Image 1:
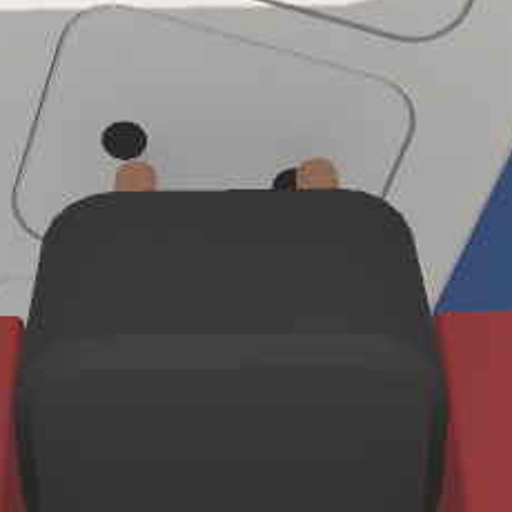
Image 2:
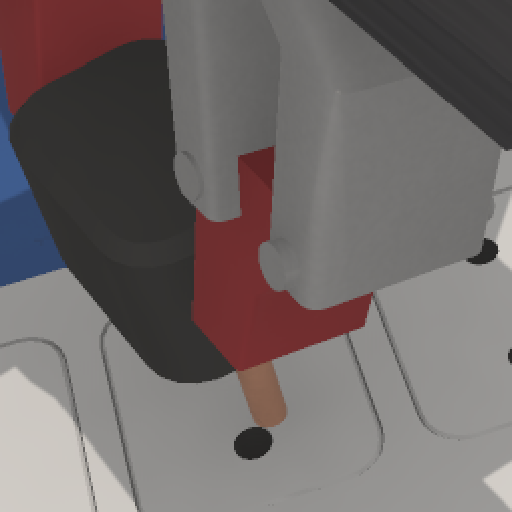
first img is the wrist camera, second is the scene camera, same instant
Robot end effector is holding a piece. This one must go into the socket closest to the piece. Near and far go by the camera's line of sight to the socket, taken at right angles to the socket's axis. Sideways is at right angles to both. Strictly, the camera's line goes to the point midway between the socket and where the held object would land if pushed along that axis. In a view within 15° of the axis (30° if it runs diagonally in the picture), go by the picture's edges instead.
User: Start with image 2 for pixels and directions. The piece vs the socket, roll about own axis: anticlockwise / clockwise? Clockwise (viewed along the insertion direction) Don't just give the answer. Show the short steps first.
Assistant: Across its tip, its midline runs from (217, 379) to (245, 361)
Matched to the socket, that would run from (215, 375) to (247, 365)
So it's rolled about 19° anticlockwise
Answer: Anticlockwise
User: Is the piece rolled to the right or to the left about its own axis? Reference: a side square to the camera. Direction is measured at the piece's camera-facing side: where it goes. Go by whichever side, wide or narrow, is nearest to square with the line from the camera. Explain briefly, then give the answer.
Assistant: Across its tip, its midline runs from (217, 379) to (245, 361)
Square to the camera, that would run from (215, 376) to (247, 365)
So it's rolled about 16° to the right
Answer: Right
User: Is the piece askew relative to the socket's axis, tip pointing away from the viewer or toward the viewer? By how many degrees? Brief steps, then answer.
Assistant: If it were straight, the piece would be seen about 41° from end-on
It's seen about 41° from end-on
Its back end leans 41 - 41 = 0°
Answer: 0°
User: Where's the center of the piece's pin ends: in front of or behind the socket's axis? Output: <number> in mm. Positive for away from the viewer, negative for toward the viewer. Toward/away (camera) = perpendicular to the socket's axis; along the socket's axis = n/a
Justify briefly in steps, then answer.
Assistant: Image 2: tip at (231, 370), socket at (236, 386)
Image 1: tip at (226, 174), socket at (210, 164)
Let g be the gap along the axis, d the offset away from image 2's camera, and s the offset to the right in image 2
s ≈ 0.0 mm
In image 2 it looks 2.1 mm out along the axis: 0.65 g + 0.76 d = 2.1
In image 1 it looks 1.7 mm across the axis (right is positive): 0.97 d - 0.26 s = 1.7
Solving: g = 1.2 mm, d = 1.8 mm
Answer: +1.8
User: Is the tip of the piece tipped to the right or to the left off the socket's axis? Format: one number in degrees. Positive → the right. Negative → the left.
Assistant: 0
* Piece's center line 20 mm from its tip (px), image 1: (228, 298)
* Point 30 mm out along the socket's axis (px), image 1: (209, 360)
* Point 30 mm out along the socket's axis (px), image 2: (176, 220)
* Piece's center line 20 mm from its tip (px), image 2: (192, 262)
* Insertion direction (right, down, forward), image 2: [0.11, 0.62, 0.78]
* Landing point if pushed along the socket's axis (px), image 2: (233, 376)
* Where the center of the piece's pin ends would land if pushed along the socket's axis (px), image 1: (226, 167)
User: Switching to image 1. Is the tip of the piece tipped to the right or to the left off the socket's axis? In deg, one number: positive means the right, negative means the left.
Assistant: 0
